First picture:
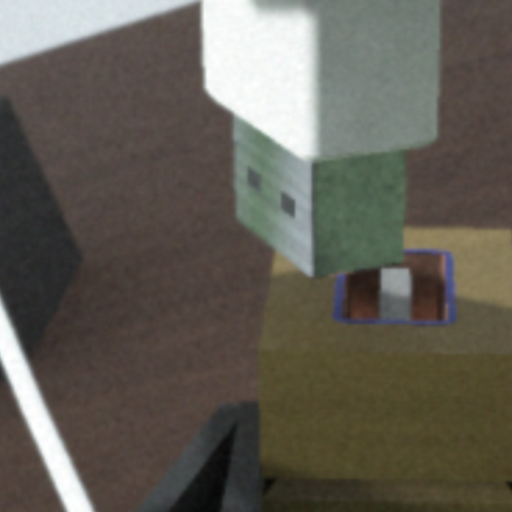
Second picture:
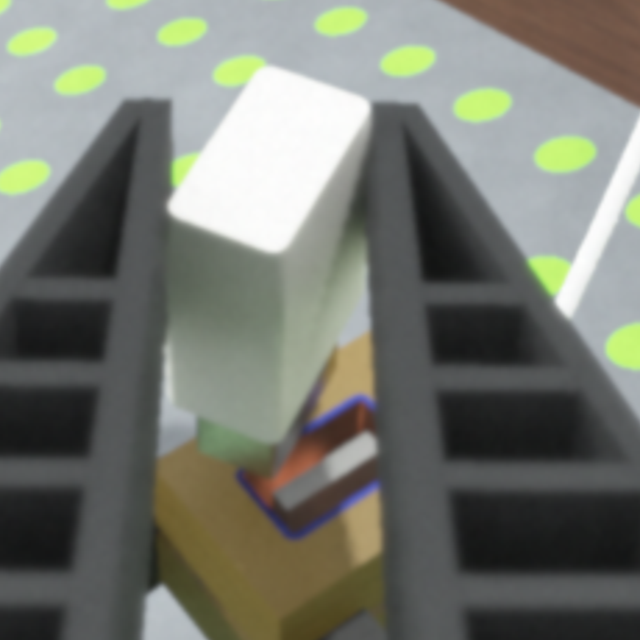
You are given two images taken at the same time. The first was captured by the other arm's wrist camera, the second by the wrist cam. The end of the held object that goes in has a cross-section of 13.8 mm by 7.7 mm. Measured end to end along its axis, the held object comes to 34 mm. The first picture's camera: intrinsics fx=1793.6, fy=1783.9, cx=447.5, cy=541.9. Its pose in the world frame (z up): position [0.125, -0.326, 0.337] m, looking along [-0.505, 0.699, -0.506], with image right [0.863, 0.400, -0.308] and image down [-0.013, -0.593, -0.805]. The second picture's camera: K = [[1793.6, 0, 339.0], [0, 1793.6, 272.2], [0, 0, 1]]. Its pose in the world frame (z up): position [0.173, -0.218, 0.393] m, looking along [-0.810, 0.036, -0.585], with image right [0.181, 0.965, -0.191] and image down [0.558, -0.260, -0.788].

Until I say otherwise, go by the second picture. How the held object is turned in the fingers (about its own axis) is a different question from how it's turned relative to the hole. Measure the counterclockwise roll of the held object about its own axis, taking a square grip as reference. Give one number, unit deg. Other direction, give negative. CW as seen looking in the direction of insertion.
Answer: -25
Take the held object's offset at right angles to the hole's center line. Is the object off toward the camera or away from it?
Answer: away
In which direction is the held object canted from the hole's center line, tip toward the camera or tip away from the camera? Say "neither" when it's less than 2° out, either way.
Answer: neither
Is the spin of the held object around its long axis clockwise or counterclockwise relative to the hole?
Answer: Counterclockwise
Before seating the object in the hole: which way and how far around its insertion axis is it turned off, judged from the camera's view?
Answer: counterclockwise 28°
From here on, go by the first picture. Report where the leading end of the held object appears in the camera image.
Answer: (318, 241)
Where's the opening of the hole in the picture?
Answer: (395, 285)
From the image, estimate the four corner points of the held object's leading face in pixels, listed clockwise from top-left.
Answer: (234, 220), (324, 206), (405, 264), (311, 280)
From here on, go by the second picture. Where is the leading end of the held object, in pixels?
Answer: (268, 408)
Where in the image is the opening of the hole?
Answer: (328, 465)
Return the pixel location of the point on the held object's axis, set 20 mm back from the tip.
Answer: (269, 270)
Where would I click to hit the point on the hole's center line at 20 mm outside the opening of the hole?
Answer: (336, 334)
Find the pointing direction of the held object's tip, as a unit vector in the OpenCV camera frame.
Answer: [-0.04, 0.62, 0.78]
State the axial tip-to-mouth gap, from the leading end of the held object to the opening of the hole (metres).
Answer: 0.0044
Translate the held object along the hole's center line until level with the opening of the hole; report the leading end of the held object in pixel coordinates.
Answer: (267, 435)
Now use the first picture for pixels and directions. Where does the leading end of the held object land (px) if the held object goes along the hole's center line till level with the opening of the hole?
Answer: (318, 295)
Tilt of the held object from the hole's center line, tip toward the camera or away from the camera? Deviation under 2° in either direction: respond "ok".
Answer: ok
